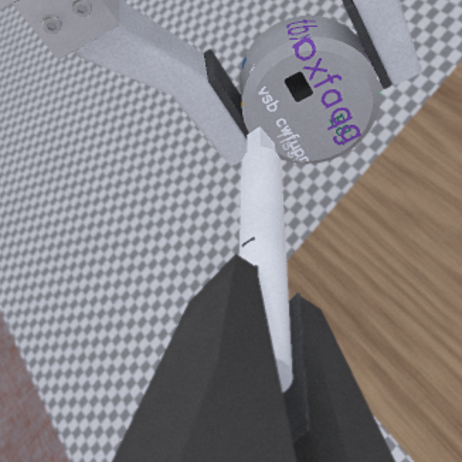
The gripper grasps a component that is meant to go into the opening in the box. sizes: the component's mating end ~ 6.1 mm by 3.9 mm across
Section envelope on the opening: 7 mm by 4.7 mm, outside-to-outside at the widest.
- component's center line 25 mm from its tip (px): (261, 194)
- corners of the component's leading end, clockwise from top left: (246, 134), (259, 125), (275, 144), (262, 153)
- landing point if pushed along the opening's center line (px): (257, 109)
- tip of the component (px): (261, 139)
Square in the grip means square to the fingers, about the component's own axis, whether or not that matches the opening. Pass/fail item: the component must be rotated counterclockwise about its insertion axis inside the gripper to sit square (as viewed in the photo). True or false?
True
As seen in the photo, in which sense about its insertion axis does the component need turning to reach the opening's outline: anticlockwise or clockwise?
clockwise
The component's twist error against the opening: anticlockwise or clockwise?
The twist error is anticlockwise.
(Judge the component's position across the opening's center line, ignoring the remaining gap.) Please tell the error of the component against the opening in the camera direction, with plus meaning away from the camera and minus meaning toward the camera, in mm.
+4.0 mm
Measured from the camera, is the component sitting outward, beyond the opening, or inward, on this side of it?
Outward
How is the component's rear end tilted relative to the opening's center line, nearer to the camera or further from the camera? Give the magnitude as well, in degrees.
3° nearer
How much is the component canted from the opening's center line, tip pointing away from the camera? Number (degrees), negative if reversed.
3
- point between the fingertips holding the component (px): (255, 302)
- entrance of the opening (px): (298, 87)
